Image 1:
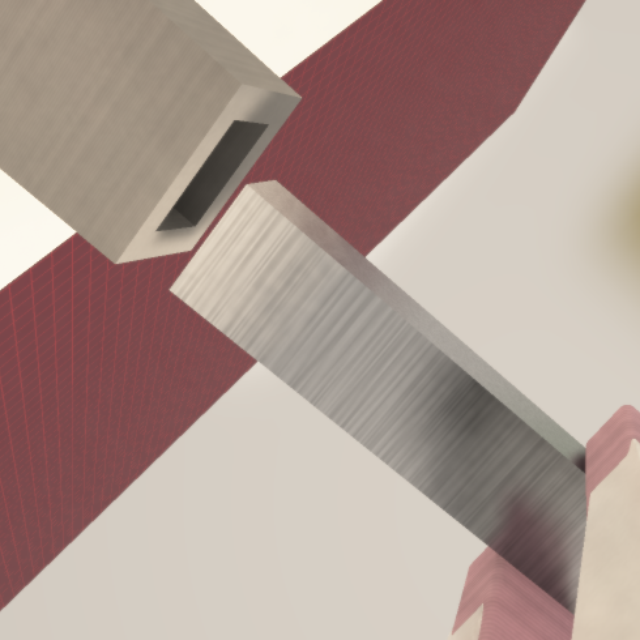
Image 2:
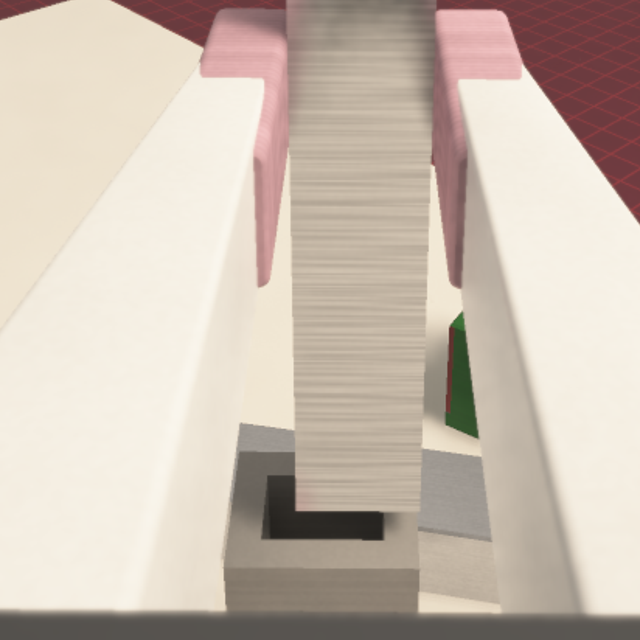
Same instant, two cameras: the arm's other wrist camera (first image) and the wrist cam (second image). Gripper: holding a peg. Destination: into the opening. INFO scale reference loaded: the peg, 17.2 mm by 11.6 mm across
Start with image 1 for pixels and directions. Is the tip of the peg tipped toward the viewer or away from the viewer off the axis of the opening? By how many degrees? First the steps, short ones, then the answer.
If it were straight, the peg would be seen about 76° from end-on
It's seen about 79° from end-on
Its back end leans 79 - 76 = 3° away from the viewer, so its tip points toward the viewer
=> Toward, 3 degrees
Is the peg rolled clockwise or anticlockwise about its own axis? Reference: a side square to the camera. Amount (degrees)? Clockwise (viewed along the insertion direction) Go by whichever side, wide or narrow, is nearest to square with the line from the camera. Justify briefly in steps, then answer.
Across its tip, its midline runs from x=187, y=283 to x=261, y=182
Square to the camera, that would run from x=181, y=283 to x=266, y=183
So it's rolled about 18° anticlockwise
=> Anticlockwise, 18 degrees
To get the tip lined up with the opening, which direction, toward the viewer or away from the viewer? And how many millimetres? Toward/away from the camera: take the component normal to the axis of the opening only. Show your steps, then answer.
Image 1: tip at x=223, y=233, opening at x=213, y=176
Image 2: tip at x=358, y=480, opening at x=324, y=506
Let g be the gap along the axis, d the offset away from image 1's camera, and s the offset downward in image 1
s ≈ 4.7 mm
In image 1 it looks 5.2 mm out along the axis: 0.96 g + 0.28 d - 0.01 s = 5.2
In image 2 it looks 3.3 mm out along the axis: 0.68 g + 0.69 d - 0.24 s = 3.3
Solving: g = 5.0 mm, d = 1.4 mm
=> Toward, 1.4 mm
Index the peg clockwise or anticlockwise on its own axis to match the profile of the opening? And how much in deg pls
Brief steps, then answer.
Across its tip, its midline runs from x=187, y=283 to x=261, y=182
Matched to the opening, that would run from x=187, y=283 to x=261, y=182
So it's rolled about 0°
=> 0 degrees
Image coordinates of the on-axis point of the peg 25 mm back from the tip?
x=375, y=360
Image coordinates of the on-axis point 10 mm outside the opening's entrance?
x=276, y=231
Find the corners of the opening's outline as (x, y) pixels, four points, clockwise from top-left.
x=234, y=119, x=269, y=124, x=195, y=226, x=154, y=231
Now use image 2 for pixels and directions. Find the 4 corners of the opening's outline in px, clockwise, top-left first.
x=267, y=475, x=383, y=476, x=384, y=540, x=260, y=539
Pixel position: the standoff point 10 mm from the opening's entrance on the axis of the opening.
x=323, y=454
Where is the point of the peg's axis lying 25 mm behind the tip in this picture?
x=359, y=335
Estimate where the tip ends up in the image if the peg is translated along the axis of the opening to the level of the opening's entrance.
x=358, y=506
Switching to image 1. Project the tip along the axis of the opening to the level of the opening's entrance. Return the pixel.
x=192, y=206
